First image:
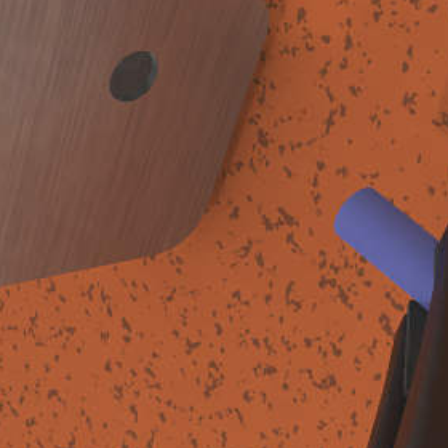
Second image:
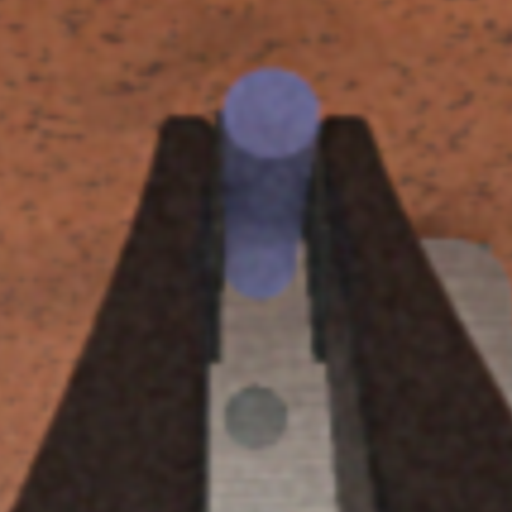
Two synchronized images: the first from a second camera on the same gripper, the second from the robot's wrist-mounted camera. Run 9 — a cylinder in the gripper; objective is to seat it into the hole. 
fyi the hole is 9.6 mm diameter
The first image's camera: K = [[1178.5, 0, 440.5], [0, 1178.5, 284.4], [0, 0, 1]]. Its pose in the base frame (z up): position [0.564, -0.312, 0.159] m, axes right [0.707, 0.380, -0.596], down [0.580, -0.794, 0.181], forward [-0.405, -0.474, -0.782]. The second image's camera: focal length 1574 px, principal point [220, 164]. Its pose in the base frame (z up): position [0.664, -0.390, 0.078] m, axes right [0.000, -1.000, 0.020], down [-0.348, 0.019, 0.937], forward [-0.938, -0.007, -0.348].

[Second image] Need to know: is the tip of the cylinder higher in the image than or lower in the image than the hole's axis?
Higher
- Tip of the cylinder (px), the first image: [355, 212]
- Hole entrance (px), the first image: [134, 76]
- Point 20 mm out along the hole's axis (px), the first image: [210, 140]
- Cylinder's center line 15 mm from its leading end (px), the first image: [422, 266]
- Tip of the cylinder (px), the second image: [259, 263]
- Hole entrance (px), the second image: [255, 417]
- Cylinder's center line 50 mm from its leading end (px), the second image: [271, 114]
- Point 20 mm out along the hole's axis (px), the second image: [258, 389]
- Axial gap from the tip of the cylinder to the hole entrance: 43.1 mm
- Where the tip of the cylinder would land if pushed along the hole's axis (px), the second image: [252, 345]
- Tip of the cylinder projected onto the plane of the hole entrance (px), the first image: [186, 73]
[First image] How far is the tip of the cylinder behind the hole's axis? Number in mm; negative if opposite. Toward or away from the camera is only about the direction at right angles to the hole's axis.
9.3
